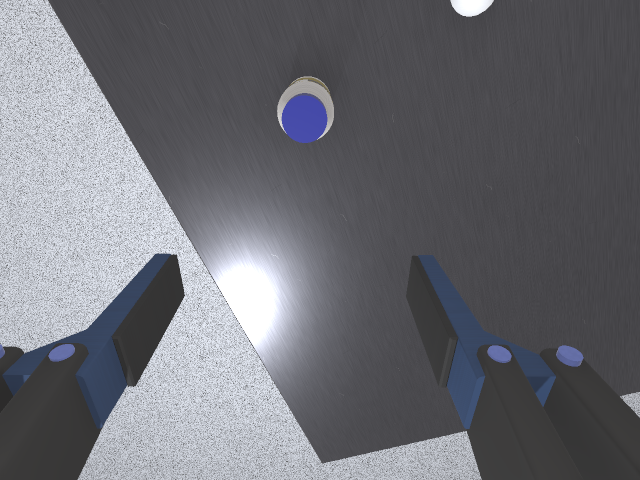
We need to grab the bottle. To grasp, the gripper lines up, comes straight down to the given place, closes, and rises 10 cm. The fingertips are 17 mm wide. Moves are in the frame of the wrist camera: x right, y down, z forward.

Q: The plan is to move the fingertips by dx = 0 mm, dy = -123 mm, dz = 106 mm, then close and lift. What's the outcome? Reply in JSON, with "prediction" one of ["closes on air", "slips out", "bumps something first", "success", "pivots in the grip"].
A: {"prediction": "closes on air"}

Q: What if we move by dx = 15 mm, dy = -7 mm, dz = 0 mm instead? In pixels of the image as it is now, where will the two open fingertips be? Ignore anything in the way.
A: (226, 255) and (452, 256)

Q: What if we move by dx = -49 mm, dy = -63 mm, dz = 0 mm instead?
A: (35, 89) and (263, 92)
